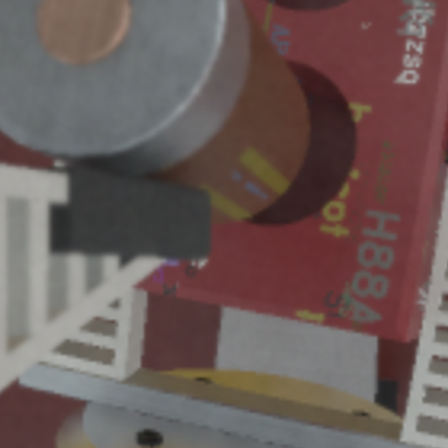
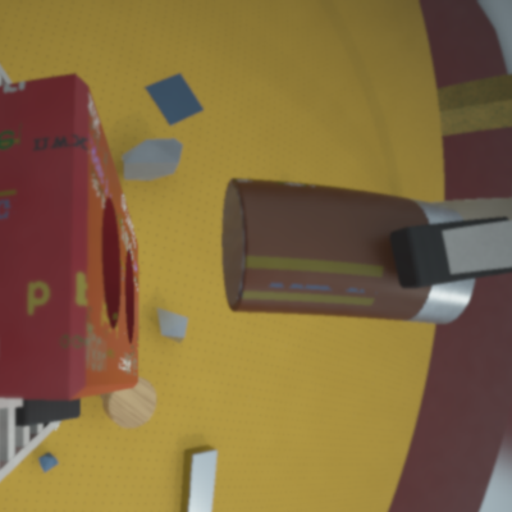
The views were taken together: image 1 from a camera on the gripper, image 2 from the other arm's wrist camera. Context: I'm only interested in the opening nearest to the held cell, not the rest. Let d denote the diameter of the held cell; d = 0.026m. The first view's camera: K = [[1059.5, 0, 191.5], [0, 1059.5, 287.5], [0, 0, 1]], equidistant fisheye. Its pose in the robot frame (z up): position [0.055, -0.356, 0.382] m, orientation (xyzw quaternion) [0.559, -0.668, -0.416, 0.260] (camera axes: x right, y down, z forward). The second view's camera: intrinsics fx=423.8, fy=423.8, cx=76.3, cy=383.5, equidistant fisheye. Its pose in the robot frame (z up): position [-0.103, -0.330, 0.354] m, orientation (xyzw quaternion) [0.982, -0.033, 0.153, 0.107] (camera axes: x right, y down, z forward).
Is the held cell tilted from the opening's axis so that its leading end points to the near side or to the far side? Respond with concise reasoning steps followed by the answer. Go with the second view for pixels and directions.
Leading end at [231, 244]
30 mm back along its center line: [368, 254]
If it were straight, that would be at [371, 253]
The difference has a component of 2.5 px to the far side
At about 2.05 px/mm, that's 2.5 / 2.05 = 1.2 mm
Its tail end leans asin(1.2 / 30) = 2° that way, so its leading end points to the near side
Final answer: Near side
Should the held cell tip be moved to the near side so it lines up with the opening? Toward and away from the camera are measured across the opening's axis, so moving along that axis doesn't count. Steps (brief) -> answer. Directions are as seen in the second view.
The second view: leading end at [231, 244], opening at [112, 262]
The first view: leading end at [216, 130], opening at [272, 141]
Let g be the gap along the axis, d the offset away from the second view's camera, and s the offset downward in the second view
s ≈ -3.5 mm
In the second view it looks 22.9 mm out along the axis: 0.99 g + 0.14 d = 22.9
In the first view it looks 3.7 mm across the axis (down is positive): -0.69 d - 0.73 s = 3.7
Solving: g = 23.4 mm, d = -1.7 mm
Final answer: No
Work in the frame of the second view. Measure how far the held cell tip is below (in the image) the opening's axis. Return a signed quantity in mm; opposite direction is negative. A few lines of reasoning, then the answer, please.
Leading end at [231, 244], opening at [112, 262]
Gap along the axis ≈ 23.3 mm
Pushed straight in, it lands at [110, 245]
Its miss has a component of 17.4 px toward the top of the picture
Scale that way ≈ 5.0 px/mm
Offset = 17.4 / 5.0 = 3.5 mm
Final answer: -3.5
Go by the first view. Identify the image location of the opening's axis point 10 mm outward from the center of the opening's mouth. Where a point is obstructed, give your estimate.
[259, 130]
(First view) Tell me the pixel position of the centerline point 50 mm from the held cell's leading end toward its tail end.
[85, 19]
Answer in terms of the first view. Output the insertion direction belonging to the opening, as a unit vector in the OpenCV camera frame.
[0.27, 0.02, 0.96]
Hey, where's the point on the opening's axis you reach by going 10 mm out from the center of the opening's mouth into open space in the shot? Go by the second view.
[163, 262]
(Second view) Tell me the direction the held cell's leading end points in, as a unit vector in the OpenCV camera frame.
[-0.98, -0.02, 0.18]
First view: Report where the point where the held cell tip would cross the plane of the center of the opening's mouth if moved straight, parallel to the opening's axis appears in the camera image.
[252, 155]
